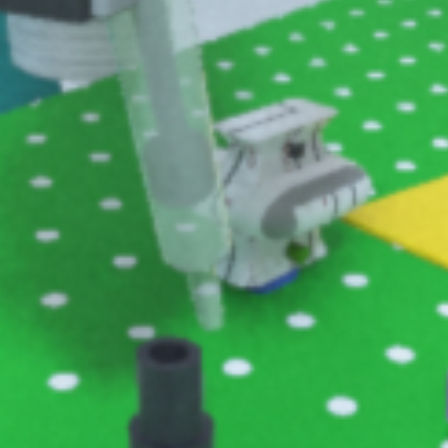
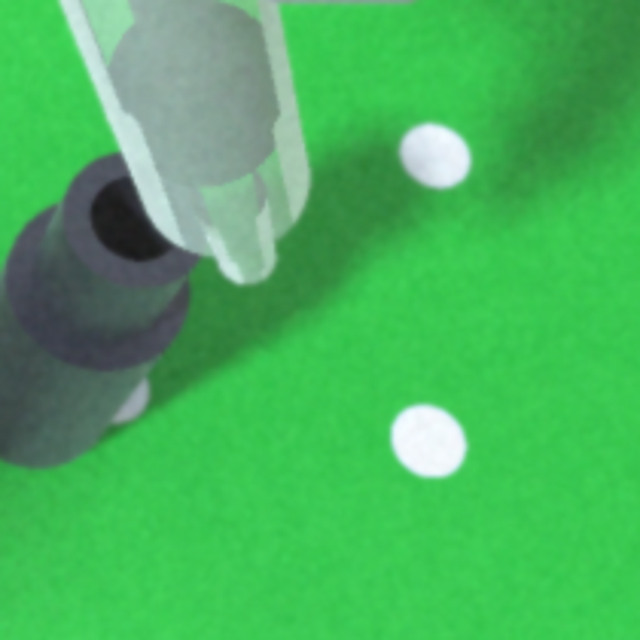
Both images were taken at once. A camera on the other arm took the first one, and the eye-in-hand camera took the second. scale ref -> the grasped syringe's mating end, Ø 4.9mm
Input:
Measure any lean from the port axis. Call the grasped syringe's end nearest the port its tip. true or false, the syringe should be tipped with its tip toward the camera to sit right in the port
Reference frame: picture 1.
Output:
true
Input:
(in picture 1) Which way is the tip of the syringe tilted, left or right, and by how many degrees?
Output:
Right, 8 degrees
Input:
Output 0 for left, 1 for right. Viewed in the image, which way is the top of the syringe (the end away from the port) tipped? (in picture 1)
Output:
0
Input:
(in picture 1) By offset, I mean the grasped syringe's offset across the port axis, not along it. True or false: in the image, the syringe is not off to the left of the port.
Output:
True
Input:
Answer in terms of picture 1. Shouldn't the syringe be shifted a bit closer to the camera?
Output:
Yes
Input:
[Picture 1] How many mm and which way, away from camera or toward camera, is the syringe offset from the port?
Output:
4 mm away from the camera.
